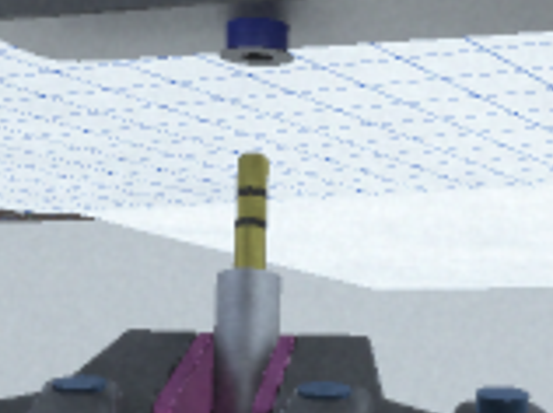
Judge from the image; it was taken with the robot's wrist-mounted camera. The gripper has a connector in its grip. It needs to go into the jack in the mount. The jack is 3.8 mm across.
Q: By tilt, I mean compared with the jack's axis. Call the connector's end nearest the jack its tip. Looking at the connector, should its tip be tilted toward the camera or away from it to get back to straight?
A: toward

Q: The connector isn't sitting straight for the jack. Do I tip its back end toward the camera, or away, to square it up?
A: Away
